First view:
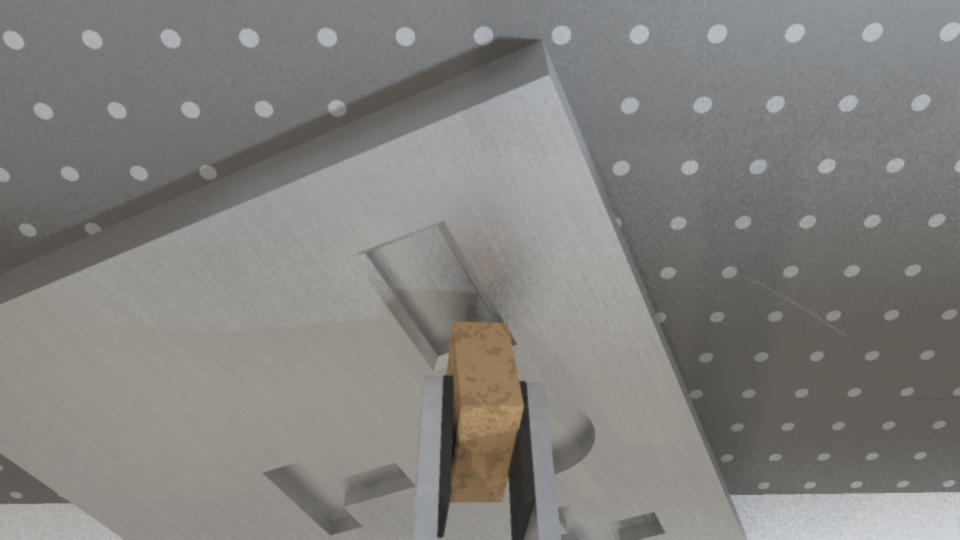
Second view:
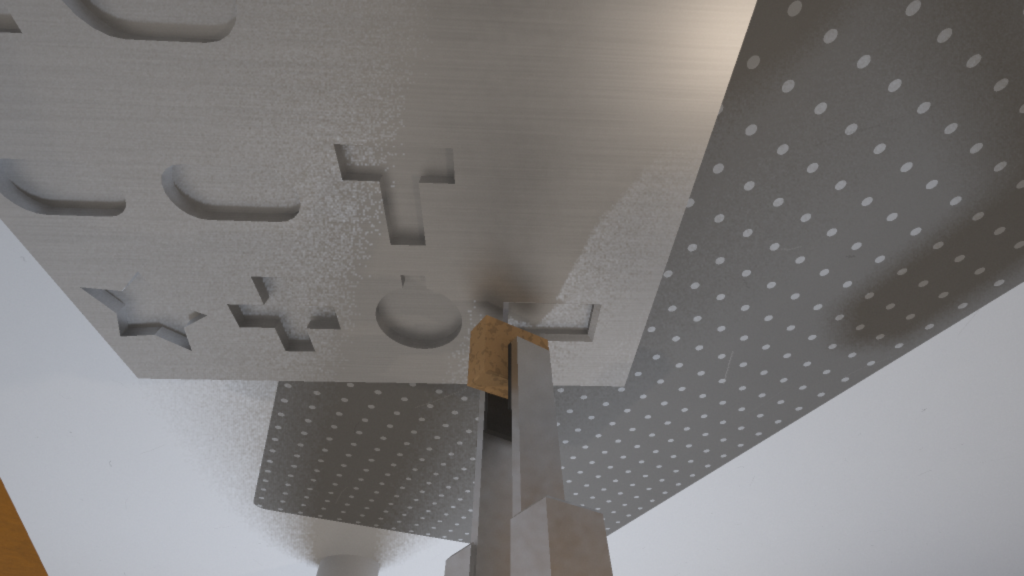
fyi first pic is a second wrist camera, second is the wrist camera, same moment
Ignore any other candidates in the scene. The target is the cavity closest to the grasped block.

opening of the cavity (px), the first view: (438, 302)
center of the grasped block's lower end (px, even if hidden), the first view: (472, 370)
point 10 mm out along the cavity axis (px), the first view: (436, 337)
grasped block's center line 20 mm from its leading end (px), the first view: (482, 445)
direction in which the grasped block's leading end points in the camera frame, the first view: [-0.10, -0.59, 0.80]
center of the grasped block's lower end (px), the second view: (509, 334)
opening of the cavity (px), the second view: (550, 322)
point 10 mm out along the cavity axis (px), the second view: (552, 342)
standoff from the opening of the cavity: 6.0 mm
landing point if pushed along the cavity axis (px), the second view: (509, 323)
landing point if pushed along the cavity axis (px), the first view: (472, 349)
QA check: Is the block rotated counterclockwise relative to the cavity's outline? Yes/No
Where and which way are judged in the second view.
No
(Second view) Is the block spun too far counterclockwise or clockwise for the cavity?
Clockwise
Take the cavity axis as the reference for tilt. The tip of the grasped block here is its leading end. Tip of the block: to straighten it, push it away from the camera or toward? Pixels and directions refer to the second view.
Away
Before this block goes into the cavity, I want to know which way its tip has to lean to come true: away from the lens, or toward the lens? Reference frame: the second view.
Away from the lens
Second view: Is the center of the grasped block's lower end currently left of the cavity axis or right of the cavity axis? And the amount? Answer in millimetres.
left, 15.2 mm
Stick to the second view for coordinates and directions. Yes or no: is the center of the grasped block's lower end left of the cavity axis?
yes
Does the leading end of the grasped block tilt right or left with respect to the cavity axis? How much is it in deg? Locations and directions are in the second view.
0°
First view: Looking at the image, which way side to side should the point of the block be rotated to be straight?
Right
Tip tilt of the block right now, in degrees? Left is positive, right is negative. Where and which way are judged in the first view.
+5°
